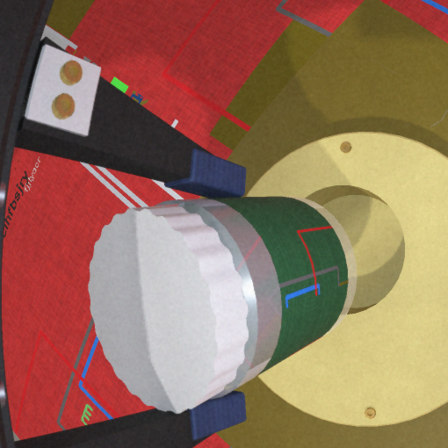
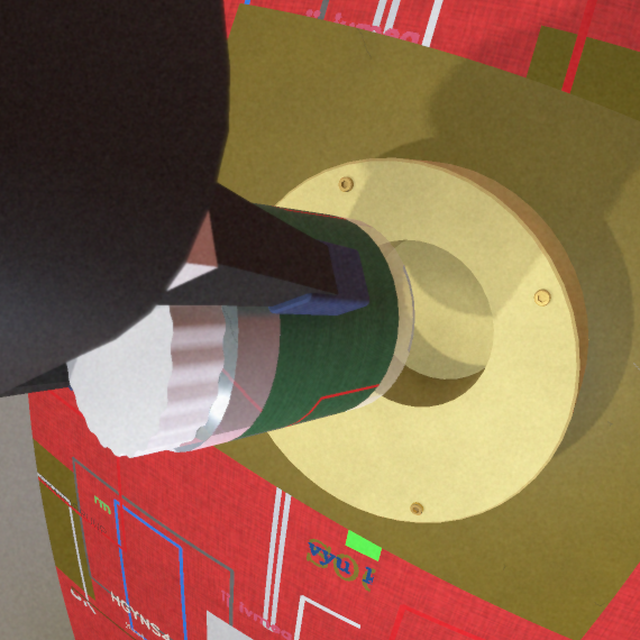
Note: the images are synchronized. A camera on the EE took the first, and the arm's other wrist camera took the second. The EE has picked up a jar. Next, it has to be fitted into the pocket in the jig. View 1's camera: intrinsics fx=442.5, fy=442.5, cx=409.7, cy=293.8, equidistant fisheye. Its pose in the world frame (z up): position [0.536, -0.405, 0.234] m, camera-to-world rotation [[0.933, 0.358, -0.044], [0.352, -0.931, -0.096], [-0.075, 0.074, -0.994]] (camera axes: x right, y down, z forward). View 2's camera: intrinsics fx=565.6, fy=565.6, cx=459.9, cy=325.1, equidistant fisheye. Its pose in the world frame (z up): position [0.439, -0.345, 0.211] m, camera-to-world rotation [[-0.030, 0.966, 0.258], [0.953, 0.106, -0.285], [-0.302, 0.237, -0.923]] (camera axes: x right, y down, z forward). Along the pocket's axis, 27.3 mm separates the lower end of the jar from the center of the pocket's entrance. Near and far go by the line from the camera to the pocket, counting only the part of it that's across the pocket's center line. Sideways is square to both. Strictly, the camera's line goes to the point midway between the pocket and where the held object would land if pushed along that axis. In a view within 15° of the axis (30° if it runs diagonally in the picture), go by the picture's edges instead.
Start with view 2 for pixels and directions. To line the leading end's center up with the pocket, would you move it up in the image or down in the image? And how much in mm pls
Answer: 14.4 mm down

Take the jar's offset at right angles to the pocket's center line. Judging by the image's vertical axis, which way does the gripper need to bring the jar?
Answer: Down

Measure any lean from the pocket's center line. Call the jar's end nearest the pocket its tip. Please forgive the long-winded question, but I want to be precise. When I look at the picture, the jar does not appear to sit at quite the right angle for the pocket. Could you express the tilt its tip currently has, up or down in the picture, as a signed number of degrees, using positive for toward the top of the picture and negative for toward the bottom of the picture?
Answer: -14°

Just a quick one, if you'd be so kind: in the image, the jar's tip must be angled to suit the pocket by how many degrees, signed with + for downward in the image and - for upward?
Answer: -14°

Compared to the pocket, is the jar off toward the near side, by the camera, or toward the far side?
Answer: Toward the far side, 6.0 mm.

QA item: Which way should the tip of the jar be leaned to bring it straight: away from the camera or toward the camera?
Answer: The tip should be leaned 5° away from the camera.
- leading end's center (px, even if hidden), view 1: (293, 269)
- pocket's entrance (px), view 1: (339, 249)
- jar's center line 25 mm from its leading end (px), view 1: (256, 280)
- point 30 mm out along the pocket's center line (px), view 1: (322, 247)
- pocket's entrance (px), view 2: (409, 326)
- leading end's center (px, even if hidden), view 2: (338, 313)
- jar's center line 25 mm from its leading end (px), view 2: (279, 316)
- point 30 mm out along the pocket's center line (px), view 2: (371, 350)
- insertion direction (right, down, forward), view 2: [0.30, -0.24, 0.92]
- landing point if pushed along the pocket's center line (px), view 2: (377, 296)
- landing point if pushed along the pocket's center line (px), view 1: (312, 268)

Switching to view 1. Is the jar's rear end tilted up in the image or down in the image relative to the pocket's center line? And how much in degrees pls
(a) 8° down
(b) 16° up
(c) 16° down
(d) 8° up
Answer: a

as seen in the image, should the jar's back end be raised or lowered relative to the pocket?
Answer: it should be raised.
